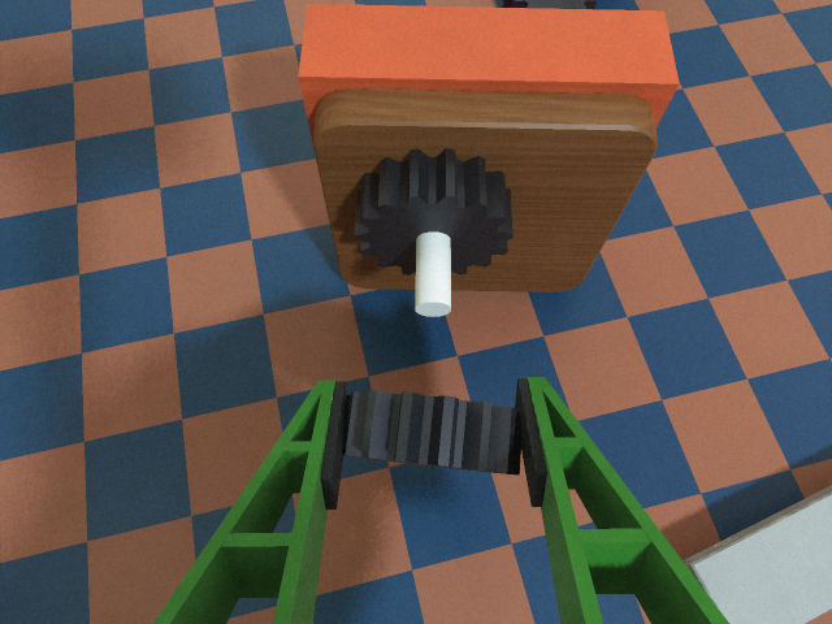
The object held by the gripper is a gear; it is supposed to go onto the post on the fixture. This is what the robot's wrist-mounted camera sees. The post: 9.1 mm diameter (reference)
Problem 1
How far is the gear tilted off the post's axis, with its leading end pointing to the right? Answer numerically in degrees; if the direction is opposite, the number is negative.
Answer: 6
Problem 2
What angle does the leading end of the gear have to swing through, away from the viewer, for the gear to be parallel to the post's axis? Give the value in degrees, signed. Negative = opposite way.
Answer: 10
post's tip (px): (433, 309)
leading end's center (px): (434, 404)
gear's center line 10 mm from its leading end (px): (430, 448)
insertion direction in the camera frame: [0.02, -0.91, 0.41]
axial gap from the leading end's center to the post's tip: 24.3 mm
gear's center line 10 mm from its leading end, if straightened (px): (434, 447)
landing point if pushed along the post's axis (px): (434, 310)
